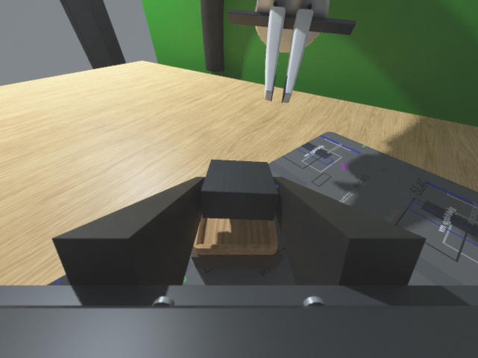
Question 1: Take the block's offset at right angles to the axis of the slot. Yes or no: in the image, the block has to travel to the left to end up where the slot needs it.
Yes
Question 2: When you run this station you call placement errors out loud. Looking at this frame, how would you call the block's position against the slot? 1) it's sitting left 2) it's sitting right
2
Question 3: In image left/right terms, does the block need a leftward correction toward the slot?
Yes
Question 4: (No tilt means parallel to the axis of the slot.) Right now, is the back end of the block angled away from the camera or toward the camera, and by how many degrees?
Away from the camera, 13 degrees
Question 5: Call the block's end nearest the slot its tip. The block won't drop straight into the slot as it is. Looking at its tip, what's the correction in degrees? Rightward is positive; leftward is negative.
+3°
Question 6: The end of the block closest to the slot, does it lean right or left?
It leans left.
